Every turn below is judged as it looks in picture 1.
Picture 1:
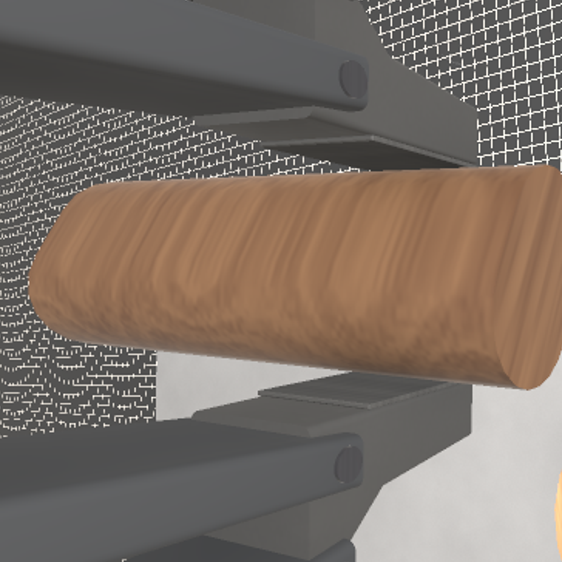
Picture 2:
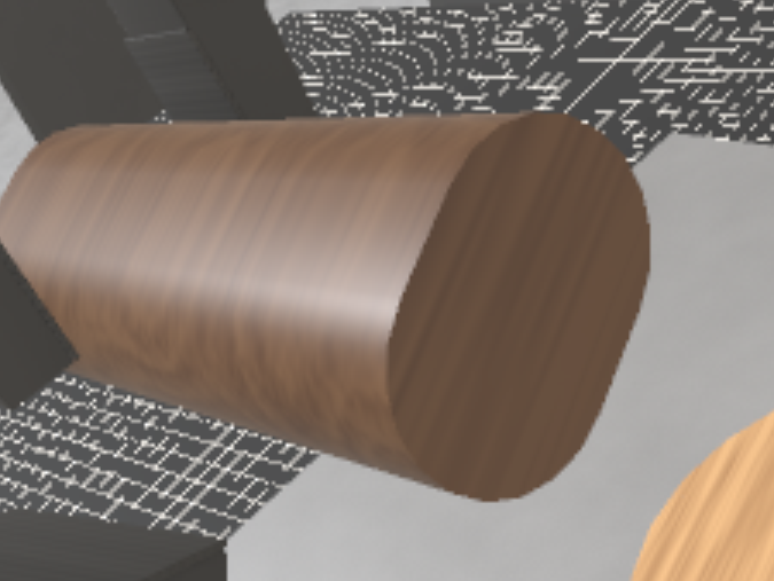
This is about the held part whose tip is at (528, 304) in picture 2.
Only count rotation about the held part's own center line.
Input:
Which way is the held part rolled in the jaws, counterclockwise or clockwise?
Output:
clockwise
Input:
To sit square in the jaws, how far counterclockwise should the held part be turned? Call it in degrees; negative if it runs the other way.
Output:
27
